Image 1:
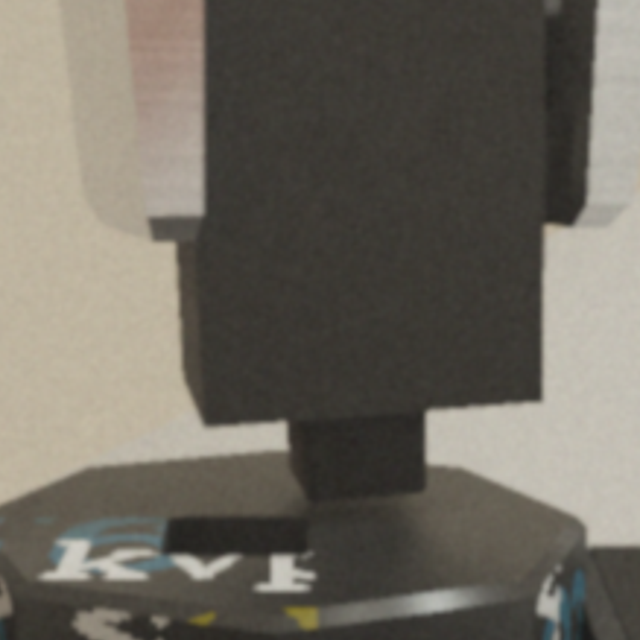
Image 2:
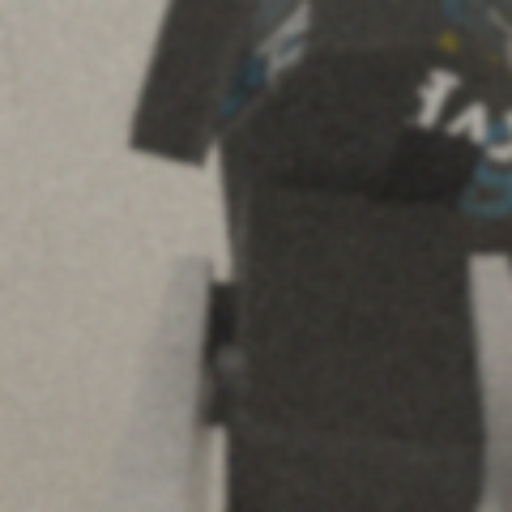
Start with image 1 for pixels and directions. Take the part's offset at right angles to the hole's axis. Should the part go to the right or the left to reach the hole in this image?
The left
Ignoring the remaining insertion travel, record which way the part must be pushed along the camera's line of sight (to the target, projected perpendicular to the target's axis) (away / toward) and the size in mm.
Toward, 10 mm
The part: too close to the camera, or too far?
Too far
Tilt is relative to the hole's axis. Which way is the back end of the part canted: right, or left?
It's canted left.
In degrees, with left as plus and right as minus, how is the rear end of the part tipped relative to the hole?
+2°
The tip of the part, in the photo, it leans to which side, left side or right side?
right
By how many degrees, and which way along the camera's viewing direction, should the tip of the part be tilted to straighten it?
3° toward the camera
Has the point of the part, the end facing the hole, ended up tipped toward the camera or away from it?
Away from it
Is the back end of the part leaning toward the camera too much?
Yes
